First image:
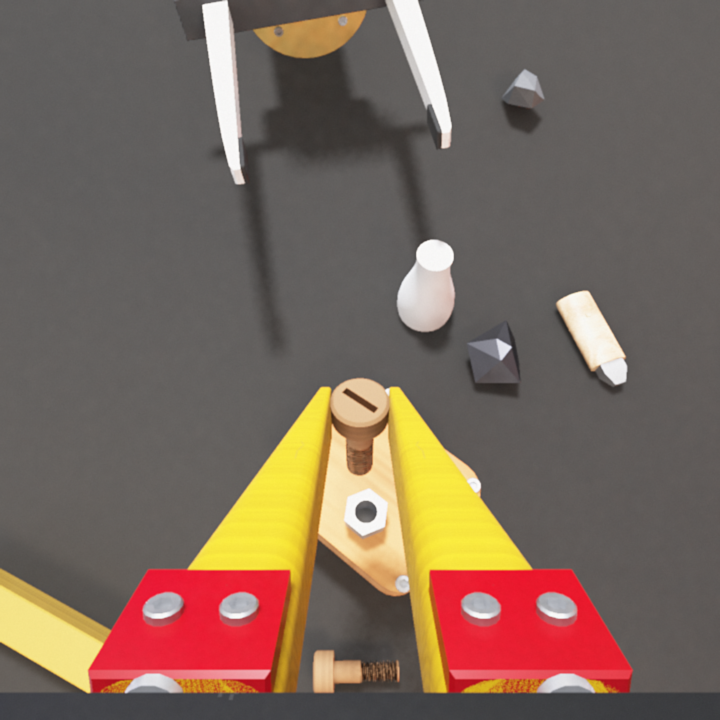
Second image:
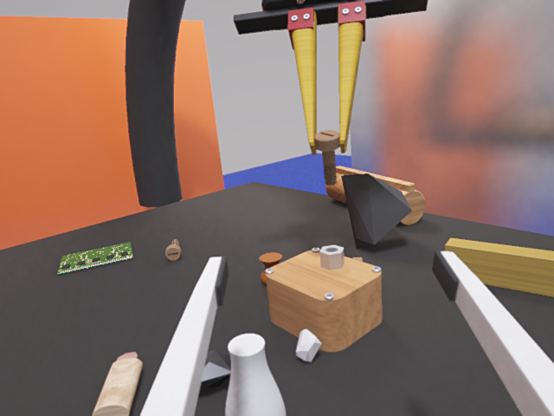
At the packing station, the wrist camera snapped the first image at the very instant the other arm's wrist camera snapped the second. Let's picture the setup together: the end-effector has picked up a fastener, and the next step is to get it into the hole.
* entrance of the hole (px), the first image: (366, 511)
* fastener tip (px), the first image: (359, 464)
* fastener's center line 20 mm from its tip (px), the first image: (359, 427)
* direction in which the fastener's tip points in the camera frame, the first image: [0.00, 0.64, 0.77]
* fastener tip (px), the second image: (330, 182)
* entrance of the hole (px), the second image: (331, 249)
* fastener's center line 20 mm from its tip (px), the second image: (328, 154)
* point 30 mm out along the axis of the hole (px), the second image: (329, 207)
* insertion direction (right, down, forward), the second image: [0.09, 0.95, 0.28]
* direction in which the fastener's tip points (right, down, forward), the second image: [0.15, 0.84, 0.53]
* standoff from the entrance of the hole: 48 mm
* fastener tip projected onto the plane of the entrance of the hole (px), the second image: (334, 253)
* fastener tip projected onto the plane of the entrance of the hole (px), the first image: (359, 496)
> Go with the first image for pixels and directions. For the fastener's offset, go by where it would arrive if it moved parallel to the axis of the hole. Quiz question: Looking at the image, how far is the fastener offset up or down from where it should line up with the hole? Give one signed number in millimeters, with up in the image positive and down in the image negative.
+6 mm
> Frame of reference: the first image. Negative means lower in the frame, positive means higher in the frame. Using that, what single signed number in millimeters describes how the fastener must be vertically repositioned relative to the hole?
-6 mm
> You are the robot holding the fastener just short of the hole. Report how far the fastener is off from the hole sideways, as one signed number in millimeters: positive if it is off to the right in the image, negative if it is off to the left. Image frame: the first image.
-2 mm
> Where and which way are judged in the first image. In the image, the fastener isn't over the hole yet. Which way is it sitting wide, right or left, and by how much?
Left, 2 mm
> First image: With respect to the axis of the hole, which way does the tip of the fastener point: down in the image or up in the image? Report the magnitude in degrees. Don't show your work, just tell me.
16° down
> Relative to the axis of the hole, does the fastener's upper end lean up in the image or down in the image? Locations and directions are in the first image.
up
